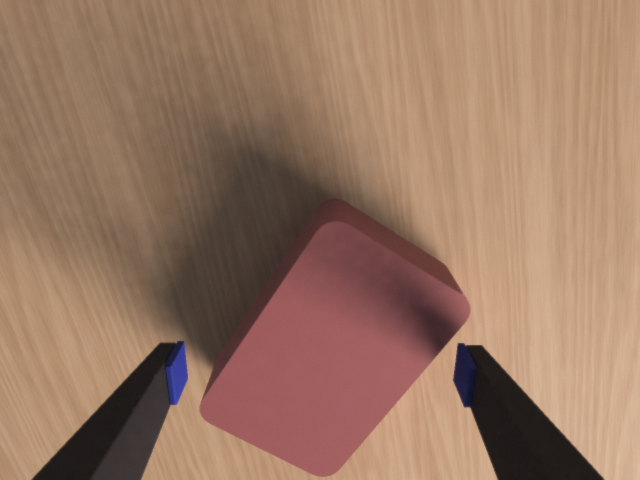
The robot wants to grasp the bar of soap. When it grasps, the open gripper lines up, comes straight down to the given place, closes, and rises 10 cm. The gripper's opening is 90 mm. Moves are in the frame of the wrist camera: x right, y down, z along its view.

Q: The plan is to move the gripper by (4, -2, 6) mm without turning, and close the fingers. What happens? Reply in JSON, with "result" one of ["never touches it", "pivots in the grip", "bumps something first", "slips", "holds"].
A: {"result": "holds"}
